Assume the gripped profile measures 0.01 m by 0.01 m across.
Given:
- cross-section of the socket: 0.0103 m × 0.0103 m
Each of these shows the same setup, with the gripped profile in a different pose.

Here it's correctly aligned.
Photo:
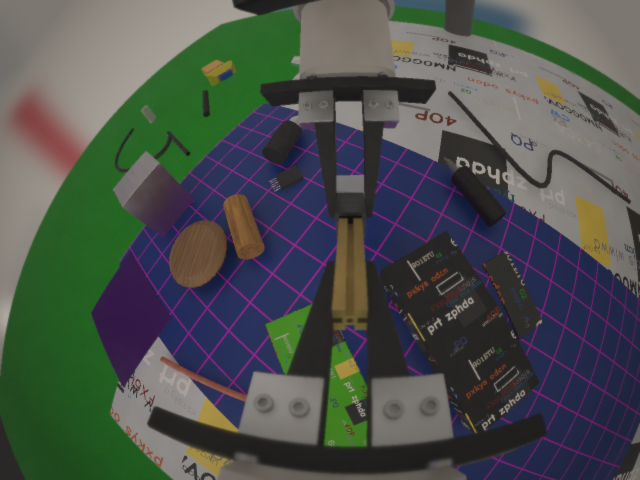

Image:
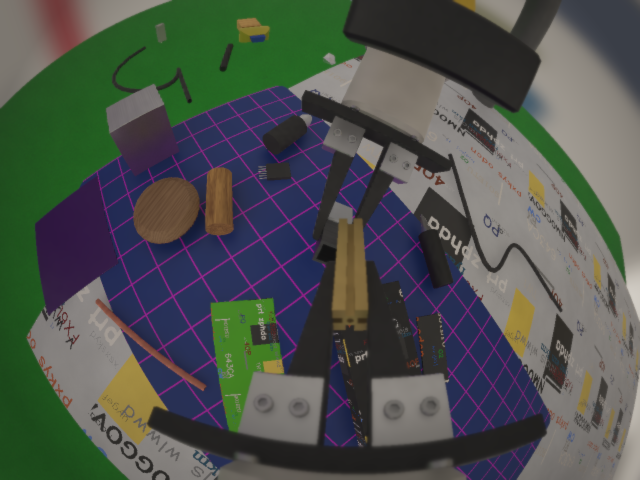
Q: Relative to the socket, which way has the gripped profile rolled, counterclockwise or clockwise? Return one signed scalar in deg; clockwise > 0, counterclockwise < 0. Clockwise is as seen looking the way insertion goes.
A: -25.2
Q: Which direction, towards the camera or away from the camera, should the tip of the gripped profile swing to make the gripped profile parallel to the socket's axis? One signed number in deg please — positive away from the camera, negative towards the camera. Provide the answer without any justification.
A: +0.4
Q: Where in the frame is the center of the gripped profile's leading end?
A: (350, 228)
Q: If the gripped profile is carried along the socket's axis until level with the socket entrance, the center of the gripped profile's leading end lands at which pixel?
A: (350, 224)

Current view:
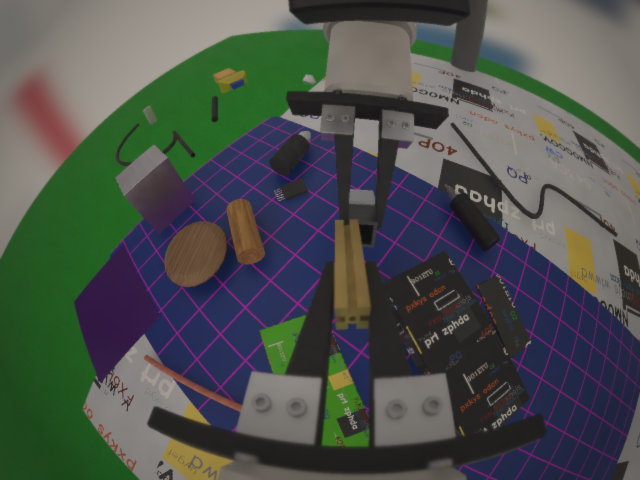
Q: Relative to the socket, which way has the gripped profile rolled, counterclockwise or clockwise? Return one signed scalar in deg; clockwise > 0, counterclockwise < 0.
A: -5.8
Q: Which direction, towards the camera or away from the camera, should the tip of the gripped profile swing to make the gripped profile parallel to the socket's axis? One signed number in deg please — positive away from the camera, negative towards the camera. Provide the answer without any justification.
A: +4.3
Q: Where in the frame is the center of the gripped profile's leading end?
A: (346, 229)
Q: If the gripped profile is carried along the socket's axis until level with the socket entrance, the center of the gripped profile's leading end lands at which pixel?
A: (346, 225)

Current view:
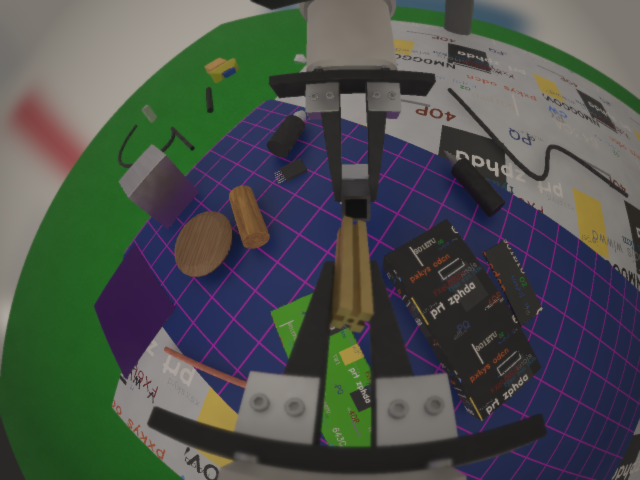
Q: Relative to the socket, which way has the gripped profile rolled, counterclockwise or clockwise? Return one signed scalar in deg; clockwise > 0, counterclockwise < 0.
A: +20.6
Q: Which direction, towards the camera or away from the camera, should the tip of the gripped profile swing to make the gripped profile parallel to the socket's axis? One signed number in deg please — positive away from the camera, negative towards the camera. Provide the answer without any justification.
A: 0.0
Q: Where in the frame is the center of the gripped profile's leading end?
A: (351, 228)
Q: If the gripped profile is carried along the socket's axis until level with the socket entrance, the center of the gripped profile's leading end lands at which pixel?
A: (351, 216)

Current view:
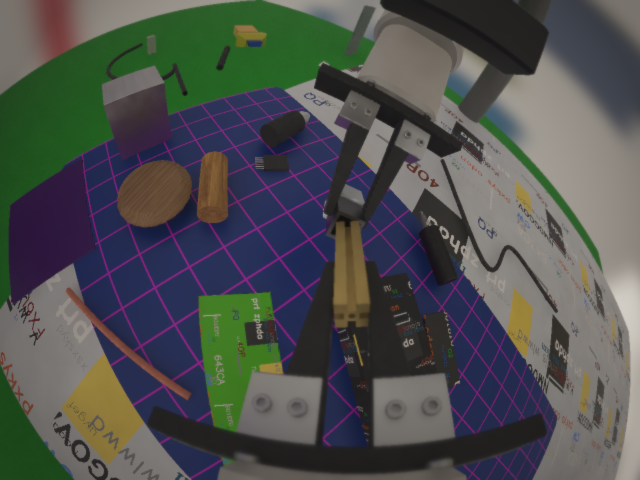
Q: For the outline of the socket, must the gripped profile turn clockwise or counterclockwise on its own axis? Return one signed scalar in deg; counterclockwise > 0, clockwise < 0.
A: -28.5
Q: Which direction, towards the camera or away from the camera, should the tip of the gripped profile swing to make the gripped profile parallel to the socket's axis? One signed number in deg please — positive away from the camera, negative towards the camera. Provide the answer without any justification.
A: +1.8
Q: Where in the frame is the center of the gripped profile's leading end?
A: (347, 231)
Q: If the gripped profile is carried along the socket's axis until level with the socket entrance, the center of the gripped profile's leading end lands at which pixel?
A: (347, 231)
